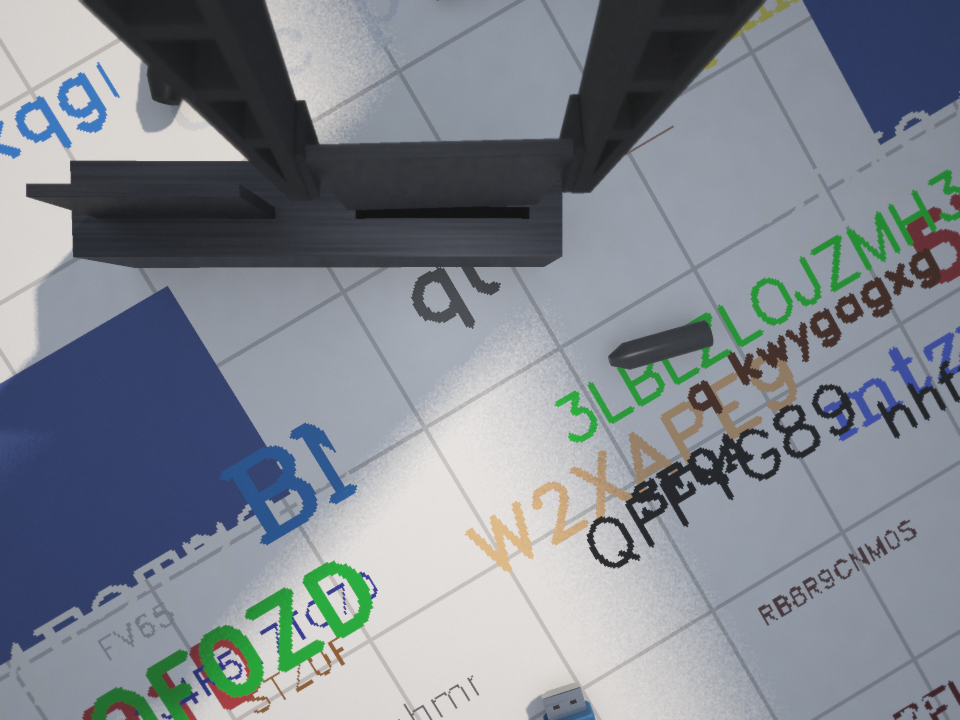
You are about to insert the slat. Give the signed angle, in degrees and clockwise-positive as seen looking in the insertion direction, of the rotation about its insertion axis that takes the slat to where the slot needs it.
+2°
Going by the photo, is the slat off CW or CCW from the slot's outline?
It's off 2° CCW.
